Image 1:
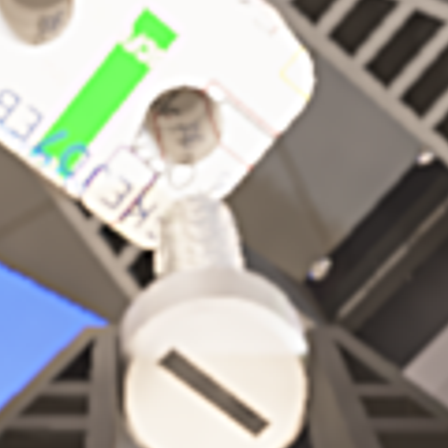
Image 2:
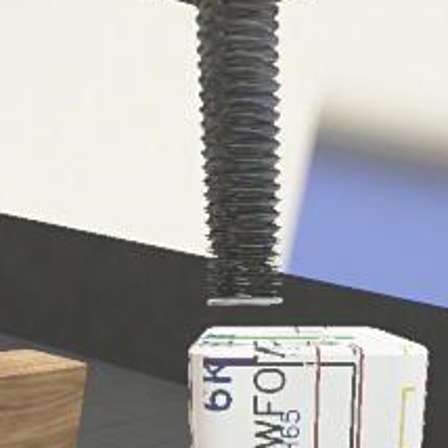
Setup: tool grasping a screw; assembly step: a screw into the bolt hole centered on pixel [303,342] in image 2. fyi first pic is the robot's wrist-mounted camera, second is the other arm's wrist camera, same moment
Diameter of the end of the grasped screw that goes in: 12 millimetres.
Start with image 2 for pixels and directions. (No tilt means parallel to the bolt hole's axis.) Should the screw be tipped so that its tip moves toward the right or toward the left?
Its tip should move toward the left.
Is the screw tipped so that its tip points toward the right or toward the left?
Its tip points toward the right.
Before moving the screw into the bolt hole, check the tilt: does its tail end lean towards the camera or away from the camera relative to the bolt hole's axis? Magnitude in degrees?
away, 1°
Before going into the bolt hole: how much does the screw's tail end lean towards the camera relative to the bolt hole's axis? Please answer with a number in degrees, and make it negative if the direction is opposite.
-1
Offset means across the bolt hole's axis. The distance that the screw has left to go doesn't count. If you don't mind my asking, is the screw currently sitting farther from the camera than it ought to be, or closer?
closer
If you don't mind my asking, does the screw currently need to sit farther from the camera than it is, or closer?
farther
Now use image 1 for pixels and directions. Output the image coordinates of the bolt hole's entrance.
[183, 125]
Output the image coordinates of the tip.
[194, 227]
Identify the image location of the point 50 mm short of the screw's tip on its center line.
[212, 373]
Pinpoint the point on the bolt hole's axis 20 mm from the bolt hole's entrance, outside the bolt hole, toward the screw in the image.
[193, 164]
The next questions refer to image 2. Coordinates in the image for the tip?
[244, 304]
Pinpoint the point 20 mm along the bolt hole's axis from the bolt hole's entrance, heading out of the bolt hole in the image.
[305, 218]
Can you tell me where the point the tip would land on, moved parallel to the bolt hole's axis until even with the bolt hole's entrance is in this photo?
[244, 348]
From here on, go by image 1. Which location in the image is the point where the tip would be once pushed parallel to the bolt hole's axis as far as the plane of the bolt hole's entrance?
[191, 213]
